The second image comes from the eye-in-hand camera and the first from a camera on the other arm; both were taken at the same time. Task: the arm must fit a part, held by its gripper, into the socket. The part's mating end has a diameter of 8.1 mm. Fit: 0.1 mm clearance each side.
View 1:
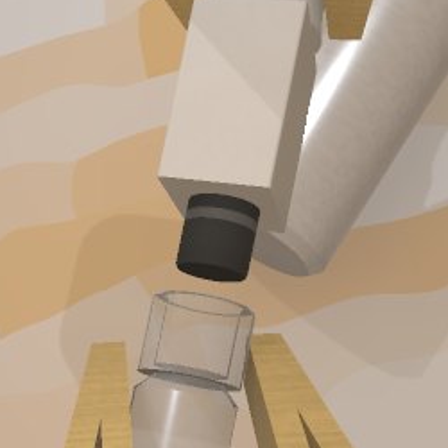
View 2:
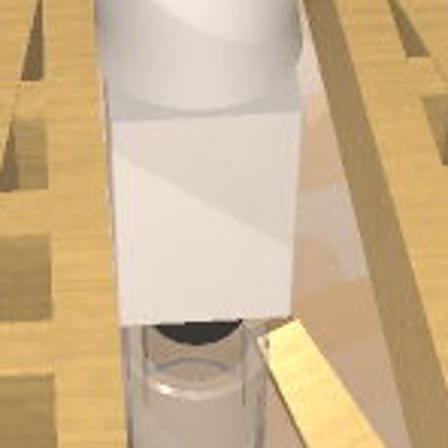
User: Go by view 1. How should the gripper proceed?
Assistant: It's lined up and straight, so guide it straight in.
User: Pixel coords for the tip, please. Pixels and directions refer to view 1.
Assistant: (210, 272)
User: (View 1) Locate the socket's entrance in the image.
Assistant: (204, 304)
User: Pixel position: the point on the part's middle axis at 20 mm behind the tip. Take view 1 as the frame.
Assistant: (245, 100)
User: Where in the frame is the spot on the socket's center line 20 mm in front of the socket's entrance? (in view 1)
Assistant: (239, 130)
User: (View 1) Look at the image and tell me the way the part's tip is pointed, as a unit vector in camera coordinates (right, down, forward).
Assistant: [-0.20, 0.98, -0.05]
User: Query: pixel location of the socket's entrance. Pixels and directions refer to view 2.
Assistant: (194, 334)
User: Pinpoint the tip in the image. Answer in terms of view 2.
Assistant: (194, 305)
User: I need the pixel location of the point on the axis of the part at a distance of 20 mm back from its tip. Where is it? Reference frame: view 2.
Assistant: (194, 118)
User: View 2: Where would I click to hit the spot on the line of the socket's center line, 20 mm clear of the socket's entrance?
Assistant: (194, 155)
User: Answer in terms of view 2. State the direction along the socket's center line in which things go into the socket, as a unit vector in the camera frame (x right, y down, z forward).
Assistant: [0.06, 0.79, 0.61]
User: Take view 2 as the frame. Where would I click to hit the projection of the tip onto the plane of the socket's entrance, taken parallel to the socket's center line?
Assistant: (194, 334)
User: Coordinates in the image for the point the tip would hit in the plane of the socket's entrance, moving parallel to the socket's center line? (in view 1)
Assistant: (204, 304)
